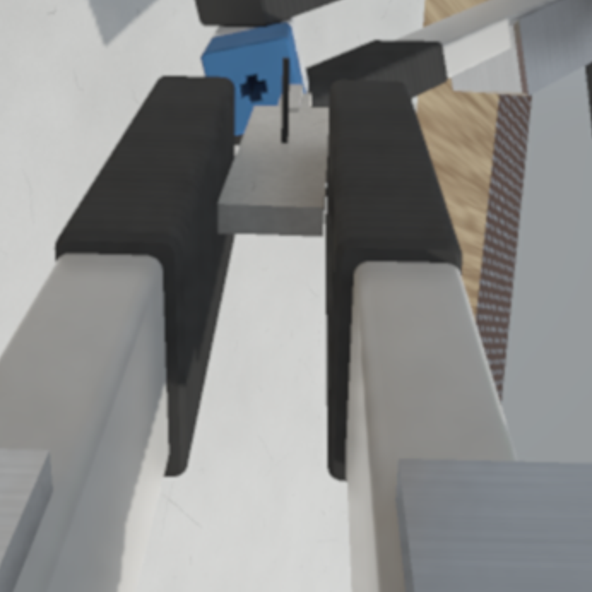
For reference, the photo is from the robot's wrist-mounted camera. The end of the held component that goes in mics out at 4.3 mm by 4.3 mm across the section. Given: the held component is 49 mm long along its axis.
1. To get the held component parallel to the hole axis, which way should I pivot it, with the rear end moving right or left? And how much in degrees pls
right, 0.9°

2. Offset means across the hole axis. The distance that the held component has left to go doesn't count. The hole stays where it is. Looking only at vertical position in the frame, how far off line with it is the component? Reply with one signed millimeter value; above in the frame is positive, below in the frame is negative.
+2.7 mm

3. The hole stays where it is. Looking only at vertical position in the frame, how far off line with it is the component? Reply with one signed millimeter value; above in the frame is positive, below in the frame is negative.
+2.7 mm

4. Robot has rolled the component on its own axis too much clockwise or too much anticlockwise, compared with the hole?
clockwise

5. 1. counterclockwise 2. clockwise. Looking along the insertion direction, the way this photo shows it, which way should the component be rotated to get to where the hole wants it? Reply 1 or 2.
1

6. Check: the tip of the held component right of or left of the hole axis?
right

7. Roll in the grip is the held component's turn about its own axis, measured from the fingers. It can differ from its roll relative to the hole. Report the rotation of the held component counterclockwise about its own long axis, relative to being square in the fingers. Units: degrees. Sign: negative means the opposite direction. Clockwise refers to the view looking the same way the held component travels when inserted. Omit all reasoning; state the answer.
0.0

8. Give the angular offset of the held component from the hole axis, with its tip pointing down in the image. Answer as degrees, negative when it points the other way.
1.4

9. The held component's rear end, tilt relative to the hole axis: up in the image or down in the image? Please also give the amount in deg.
up, 1.4°
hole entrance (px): (253, 88)
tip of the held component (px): (296, 97)
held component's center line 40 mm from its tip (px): (277, 188)
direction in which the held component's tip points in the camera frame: [0.03, -0.31, 0.95]
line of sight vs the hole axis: 15.3°
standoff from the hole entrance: 15.6 mm
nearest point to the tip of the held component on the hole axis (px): (244, 115)
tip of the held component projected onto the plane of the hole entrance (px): (300, 72)
